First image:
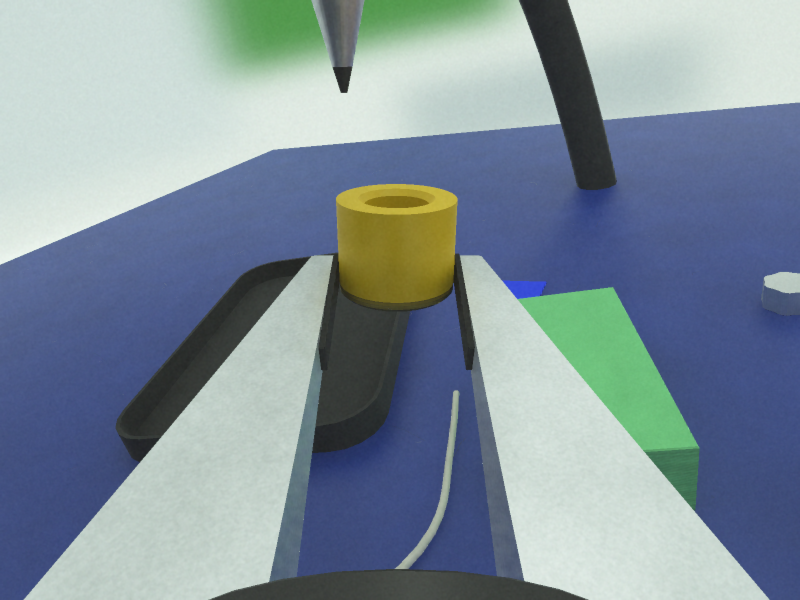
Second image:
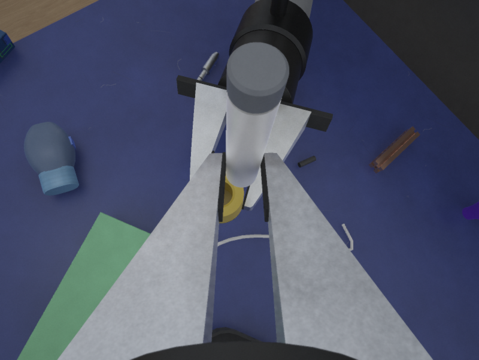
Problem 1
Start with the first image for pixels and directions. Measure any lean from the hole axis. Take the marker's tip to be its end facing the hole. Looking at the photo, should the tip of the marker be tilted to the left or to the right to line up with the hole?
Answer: To the left.
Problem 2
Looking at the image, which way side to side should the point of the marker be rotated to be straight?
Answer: Left
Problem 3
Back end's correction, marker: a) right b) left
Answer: a
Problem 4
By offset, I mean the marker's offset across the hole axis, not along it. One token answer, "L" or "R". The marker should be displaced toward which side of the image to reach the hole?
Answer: R
